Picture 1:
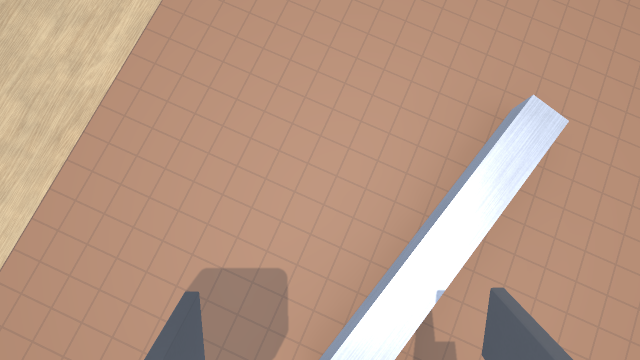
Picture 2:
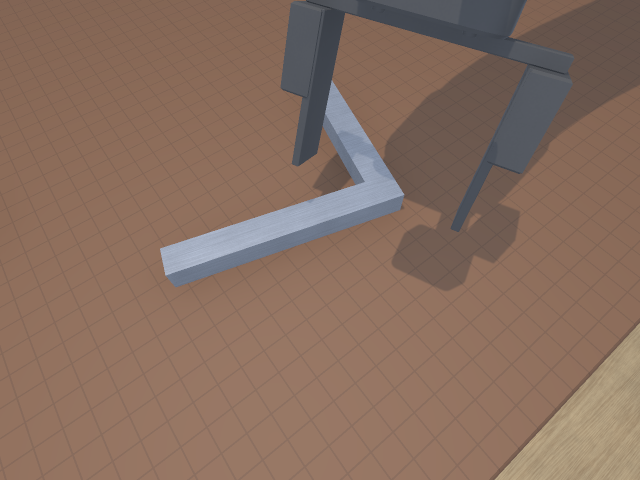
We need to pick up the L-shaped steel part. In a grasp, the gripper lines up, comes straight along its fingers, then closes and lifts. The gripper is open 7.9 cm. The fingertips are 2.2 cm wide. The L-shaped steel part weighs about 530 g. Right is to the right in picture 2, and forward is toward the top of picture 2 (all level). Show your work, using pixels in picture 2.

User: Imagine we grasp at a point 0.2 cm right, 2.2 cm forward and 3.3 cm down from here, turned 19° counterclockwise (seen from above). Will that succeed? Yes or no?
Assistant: Open fingertips: (307, 184) and (438, 200)
Their height above the table: 1.3 cm
Way in: clear.
The fingers overlap it by 0.9 cm from their tips.
They meet a corner or a slope.
That's too steep for friction to hold.
Answer: No
